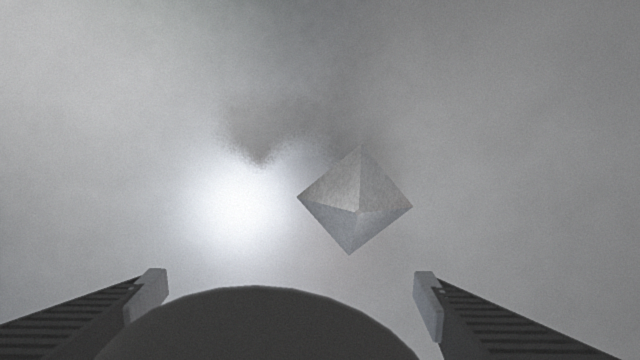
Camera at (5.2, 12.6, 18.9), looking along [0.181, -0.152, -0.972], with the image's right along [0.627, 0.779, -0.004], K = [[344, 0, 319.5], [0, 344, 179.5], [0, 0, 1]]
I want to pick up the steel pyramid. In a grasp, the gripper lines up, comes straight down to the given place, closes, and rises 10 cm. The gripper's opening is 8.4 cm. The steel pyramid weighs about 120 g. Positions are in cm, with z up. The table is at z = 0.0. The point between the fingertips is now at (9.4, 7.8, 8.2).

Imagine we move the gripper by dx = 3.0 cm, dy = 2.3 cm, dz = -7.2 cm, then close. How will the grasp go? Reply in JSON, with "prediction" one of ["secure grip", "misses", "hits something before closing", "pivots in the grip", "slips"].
{"prediction": "slips"}

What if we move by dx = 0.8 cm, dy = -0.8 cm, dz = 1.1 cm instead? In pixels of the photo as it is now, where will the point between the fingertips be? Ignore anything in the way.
(284, 331)

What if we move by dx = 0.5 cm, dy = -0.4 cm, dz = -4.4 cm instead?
(298, 245)

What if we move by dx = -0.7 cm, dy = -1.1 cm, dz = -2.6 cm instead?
(265, 251)
